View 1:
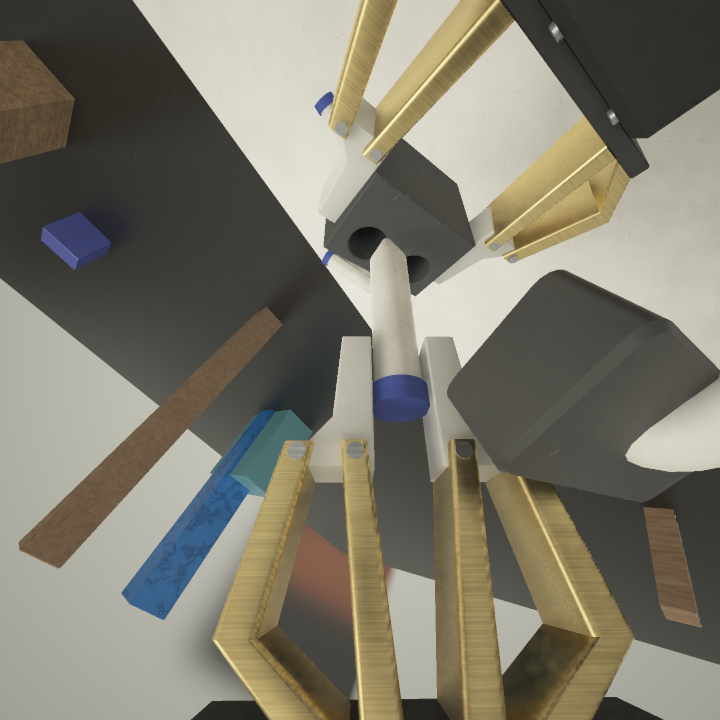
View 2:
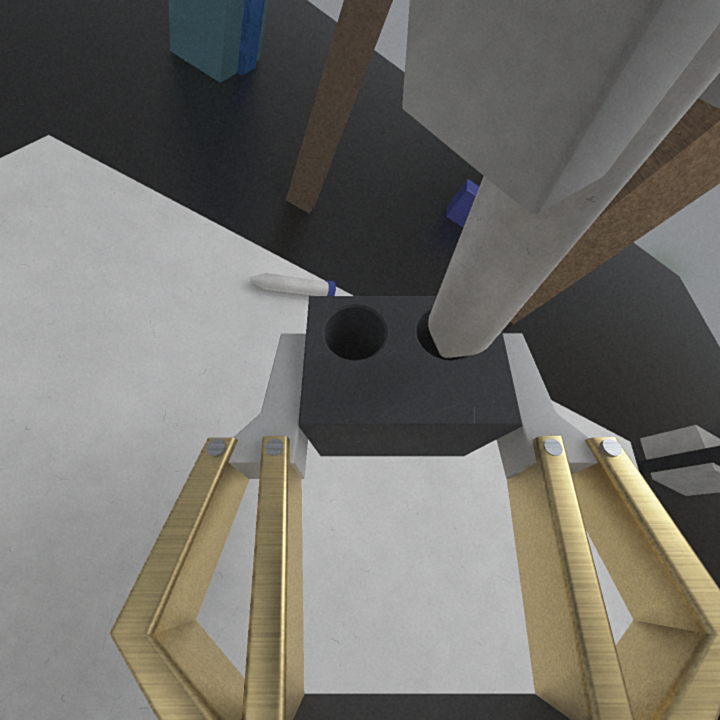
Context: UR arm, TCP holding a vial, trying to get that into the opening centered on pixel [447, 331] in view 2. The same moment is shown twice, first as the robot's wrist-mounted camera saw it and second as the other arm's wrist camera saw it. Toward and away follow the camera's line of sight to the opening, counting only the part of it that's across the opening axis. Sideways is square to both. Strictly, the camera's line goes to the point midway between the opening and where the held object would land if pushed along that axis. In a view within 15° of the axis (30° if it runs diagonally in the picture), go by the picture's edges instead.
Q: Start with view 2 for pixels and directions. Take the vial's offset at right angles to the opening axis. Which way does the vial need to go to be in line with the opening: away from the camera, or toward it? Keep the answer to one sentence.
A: It needs to go away from the camera.
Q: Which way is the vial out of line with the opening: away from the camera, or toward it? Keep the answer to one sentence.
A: It is out of line toward the camera.
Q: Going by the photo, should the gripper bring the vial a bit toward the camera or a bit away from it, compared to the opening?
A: A bit away from the camera, 10 mm.
